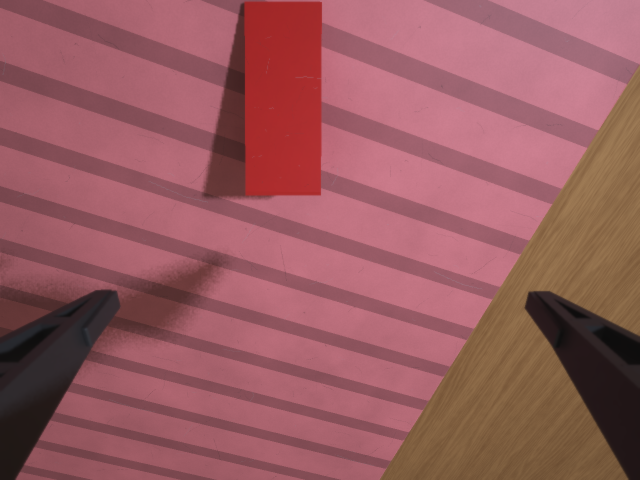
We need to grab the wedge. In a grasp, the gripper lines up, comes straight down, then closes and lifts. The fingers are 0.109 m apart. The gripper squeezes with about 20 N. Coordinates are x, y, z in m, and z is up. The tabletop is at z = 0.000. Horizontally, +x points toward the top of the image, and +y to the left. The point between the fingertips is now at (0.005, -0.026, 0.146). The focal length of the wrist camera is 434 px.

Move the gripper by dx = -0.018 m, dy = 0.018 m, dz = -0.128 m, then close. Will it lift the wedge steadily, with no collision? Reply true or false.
false
